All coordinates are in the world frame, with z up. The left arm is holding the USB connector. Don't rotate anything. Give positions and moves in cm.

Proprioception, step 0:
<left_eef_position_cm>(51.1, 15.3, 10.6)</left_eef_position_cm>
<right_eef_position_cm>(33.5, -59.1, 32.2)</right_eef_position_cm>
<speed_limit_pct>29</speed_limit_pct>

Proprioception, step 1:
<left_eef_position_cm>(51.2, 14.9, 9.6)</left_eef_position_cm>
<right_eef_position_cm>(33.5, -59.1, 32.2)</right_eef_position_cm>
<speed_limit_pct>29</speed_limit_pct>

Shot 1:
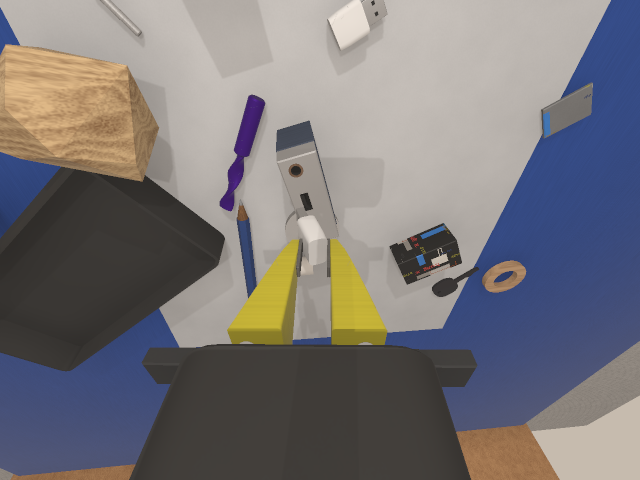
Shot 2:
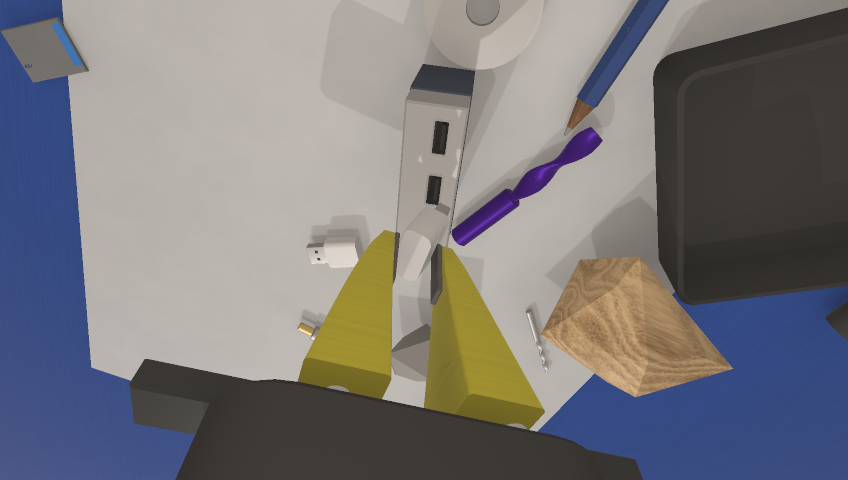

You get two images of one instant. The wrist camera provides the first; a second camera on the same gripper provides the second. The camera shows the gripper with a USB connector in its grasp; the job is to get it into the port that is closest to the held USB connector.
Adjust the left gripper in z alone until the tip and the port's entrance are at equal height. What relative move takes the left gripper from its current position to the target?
(0.0, 0.0, -1.7)

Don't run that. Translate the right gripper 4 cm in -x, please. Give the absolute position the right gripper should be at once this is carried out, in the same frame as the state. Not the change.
(29.5, -59.1, 32.2)
